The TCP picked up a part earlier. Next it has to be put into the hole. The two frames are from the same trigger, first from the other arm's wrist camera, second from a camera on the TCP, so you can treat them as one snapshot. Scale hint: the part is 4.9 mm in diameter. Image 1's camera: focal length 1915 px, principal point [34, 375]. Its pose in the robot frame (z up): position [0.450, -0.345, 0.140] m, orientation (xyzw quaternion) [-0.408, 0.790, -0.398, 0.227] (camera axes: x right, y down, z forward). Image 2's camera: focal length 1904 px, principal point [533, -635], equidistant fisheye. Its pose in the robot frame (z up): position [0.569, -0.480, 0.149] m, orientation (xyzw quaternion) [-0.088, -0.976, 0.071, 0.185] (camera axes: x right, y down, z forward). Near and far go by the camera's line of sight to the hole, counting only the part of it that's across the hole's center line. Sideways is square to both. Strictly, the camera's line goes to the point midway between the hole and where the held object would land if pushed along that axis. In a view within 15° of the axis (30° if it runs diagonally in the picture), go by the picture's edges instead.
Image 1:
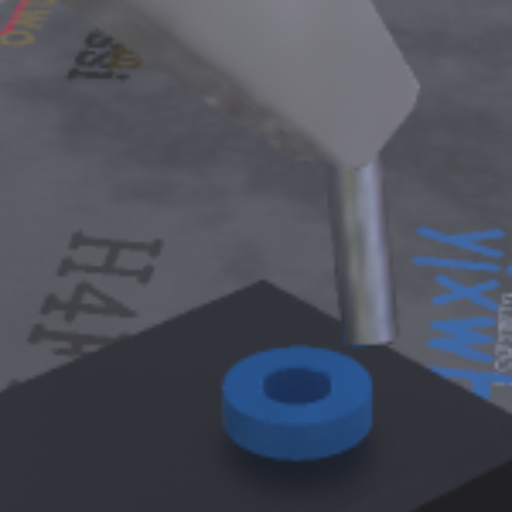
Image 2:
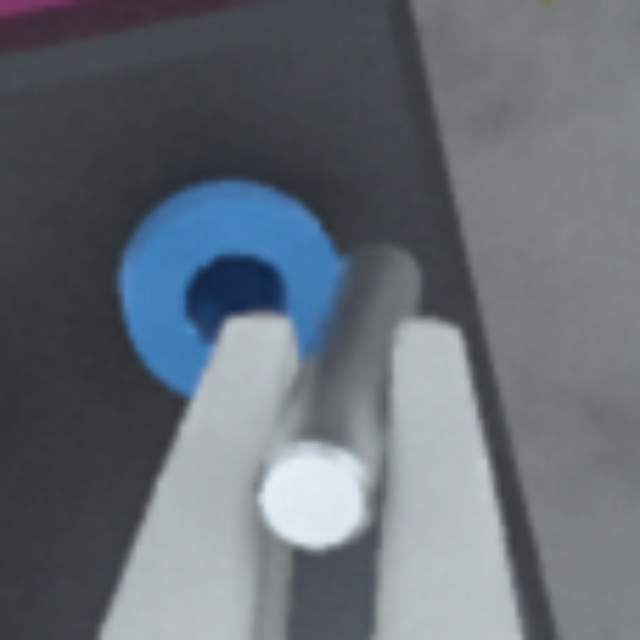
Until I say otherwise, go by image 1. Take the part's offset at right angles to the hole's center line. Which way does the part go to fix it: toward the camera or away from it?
Away from the camera, 5 mm.

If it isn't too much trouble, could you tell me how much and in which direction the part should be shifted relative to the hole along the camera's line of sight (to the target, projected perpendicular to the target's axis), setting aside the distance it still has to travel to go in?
5 mm away from the camera

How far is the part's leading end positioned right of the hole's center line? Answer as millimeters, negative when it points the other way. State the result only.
6

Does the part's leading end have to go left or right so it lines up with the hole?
Left

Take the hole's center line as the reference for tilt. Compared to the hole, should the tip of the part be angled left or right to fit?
Left.

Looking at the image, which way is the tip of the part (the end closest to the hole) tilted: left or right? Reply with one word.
right

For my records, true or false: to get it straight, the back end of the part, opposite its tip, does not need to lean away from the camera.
True
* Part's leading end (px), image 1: [371, 342]
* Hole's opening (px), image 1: [296, 384]
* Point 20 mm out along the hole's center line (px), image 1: [293, 184]
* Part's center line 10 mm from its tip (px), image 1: [359, 228]
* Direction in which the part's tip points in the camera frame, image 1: [0.14, 0.95, 0.27]
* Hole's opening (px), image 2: [237, 303]
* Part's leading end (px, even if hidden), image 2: [379, 282]
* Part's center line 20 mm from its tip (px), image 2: [345, 393]
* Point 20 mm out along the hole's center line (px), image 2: [284, 426]
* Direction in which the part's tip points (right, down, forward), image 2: [0.00, 0.21, 0.98]
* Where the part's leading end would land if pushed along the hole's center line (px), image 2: [357, 246]
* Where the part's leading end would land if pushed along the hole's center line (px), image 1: [370, 412]
